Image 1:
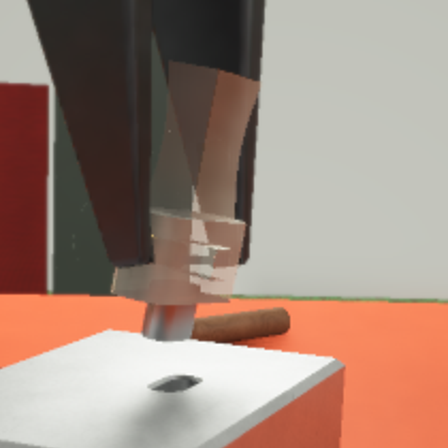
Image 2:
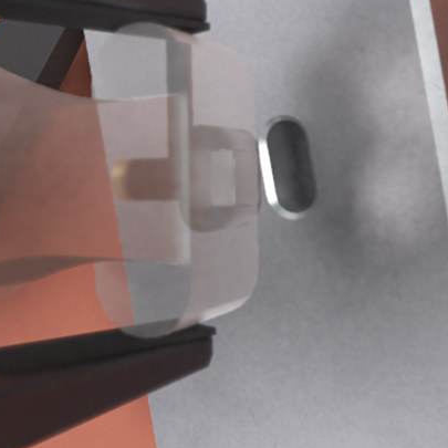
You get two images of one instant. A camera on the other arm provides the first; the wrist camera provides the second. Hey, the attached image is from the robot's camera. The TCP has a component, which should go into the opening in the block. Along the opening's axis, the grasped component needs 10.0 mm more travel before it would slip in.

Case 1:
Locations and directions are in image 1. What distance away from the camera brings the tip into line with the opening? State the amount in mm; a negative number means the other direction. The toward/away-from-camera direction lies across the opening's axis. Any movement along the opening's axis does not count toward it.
-0.9

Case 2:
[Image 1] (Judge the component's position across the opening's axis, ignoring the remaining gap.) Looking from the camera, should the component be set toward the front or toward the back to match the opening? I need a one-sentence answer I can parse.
It should be set toward the front.

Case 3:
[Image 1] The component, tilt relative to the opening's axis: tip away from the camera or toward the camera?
toward

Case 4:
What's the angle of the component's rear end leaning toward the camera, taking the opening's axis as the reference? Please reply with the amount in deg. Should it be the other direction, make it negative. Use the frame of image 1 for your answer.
-2

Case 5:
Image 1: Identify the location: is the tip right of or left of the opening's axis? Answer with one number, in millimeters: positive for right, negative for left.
-2.4

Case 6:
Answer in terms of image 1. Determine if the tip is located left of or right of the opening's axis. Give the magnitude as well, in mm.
left, 2.4 mm

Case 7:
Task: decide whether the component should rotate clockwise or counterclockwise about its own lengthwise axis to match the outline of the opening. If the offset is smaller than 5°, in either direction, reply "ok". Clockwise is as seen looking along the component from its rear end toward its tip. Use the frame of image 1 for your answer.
counterclockwise
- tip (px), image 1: [165, 337]
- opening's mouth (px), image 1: [175, 383]
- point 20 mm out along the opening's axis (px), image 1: [178, 294]
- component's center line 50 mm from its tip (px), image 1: [209, 110]
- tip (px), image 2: [240, 177]
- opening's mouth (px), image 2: [287, 167]
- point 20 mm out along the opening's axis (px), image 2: [217, 183]
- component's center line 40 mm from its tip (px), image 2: [71, 180]
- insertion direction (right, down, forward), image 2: [0.64, -0.11, 0.76]
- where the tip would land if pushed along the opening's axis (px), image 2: [273, 170]
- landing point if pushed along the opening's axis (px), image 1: [164, 381]

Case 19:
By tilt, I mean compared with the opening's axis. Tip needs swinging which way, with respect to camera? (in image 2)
Toward the camera.

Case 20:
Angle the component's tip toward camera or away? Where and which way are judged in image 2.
toward
